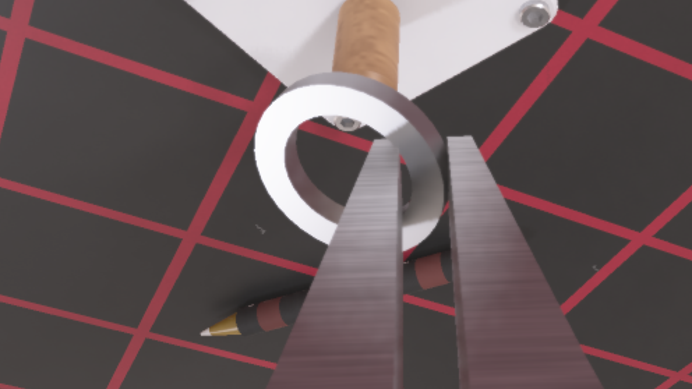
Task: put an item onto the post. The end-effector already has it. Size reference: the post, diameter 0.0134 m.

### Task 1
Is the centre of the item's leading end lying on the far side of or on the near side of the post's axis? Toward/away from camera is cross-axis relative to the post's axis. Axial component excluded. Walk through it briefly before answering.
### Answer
Leading end at [357, 158], post at [362, 100]
Gap along the axis ≈ 12.7 mm
Pushed straight on, it lands at [361, 110]
Its miss has a component of 10.0 px to the far side
Scale that way ≈ 3.64 px/mm
Offset = 10.0 / 3.64 = 2.7 mm
=> Far side
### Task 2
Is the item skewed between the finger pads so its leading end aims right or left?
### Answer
Right
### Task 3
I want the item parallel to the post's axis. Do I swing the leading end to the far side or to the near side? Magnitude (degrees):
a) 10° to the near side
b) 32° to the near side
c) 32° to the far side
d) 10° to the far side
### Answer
a
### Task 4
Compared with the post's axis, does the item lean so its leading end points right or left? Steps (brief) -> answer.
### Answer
Leading end at [357, 158]
10 mm back along its center line: [335, 190]
If it were straight, that would be at [354, 200]
The difference has a component of 19.3 px left
At about 5.67 px/mm, that's 19.3 / 5.67 = 3.4 mm
Its tail end leans asin(3.4 / 10) = 20° that way, so its leading end points right
=> Right
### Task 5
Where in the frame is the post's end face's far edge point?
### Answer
[361, 119]
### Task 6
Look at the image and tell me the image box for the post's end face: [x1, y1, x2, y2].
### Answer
[336, 81, 389, 119]
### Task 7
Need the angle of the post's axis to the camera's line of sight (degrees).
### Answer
44°
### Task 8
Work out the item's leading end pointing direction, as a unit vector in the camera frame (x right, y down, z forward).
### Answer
[0.33, -0.47, 0.82]
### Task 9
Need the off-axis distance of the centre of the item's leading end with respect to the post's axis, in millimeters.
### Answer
2.8 mm
